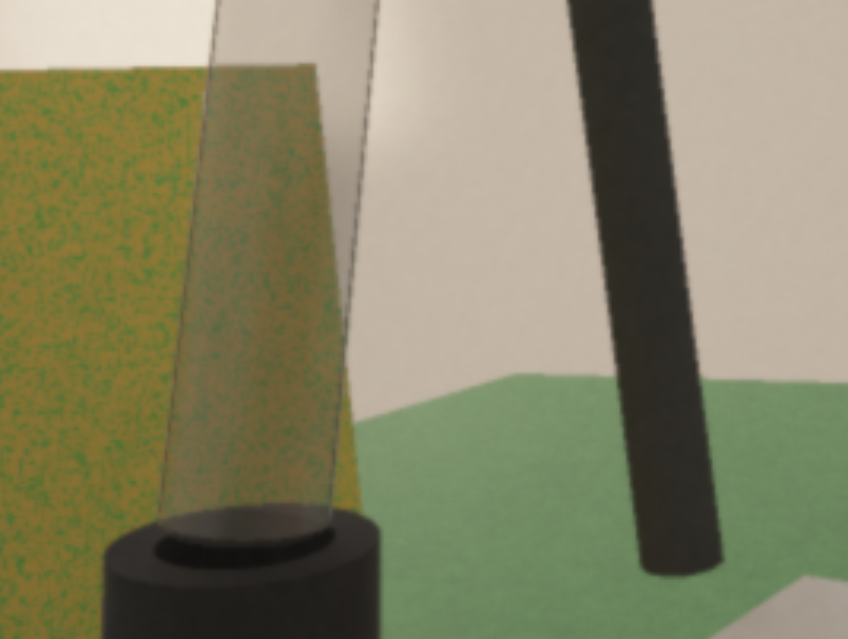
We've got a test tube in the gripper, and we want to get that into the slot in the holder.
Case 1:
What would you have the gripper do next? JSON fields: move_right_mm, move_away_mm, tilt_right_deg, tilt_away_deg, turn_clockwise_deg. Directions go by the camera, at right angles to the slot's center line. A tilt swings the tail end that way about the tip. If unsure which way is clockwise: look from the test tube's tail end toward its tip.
{"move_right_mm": 0.3, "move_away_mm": 3.7, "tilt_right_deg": -5, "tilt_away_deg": -2, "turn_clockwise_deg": 0}
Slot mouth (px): (246, 540)
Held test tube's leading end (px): (243, 527)
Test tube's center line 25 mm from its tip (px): (268, 296)
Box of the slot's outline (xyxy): [153, 515, 335, 569]
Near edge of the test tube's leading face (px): (243, 547)
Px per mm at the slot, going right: 9.2
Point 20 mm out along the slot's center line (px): (249, 359)
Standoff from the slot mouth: 2.5 mm
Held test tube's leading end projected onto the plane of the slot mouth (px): (243, 550)
